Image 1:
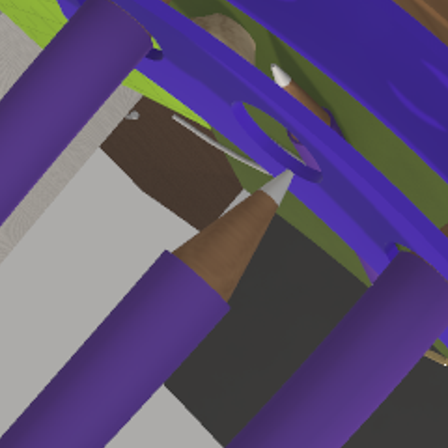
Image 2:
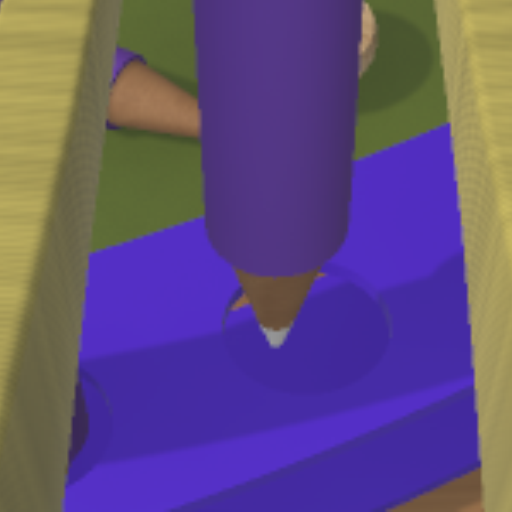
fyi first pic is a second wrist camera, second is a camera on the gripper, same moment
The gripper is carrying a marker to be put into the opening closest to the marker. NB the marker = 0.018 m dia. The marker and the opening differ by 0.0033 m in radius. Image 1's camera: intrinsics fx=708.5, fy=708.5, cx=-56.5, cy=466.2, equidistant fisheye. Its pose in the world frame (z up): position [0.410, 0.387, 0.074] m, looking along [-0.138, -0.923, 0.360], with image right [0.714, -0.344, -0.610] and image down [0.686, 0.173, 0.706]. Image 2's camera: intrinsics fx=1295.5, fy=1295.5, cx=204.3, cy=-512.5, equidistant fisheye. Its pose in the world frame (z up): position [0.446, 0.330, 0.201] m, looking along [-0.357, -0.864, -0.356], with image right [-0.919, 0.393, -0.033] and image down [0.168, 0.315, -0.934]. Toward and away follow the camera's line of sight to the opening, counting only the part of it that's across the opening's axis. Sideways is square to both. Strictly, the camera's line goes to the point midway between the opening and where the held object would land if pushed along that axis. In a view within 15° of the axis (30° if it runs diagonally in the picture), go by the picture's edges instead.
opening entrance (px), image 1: [276, 142]
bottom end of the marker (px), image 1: [290, 172]
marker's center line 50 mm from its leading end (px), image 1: [136, 348]
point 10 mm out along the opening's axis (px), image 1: [248, 175]
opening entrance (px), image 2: [306, 325]
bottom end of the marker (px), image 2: [275, 342]
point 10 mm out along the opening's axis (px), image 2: [308, 289]
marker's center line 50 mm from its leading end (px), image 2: [277, 123]
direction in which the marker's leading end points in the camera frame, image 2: [0.03, 0.93, 0.36]
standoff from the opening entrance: 4.0 mm
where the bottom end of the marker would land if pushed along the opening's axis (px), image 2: [275, 355]
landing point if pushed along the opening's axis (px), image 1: [301, 158]
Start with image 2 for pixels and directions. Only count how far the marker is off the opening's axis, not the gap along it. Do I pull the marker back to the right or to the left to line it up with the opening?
right
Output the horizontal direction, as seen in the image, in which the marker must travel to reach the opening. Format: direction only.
right
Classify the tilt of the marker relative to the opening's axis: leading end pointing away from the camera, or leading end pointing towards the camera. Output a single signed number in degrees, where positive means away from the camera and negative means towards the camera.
0
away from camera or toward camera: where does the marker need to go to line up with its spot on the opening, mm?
away from camera, 5.5 mm
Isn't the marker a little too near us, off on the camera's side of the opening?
Yes
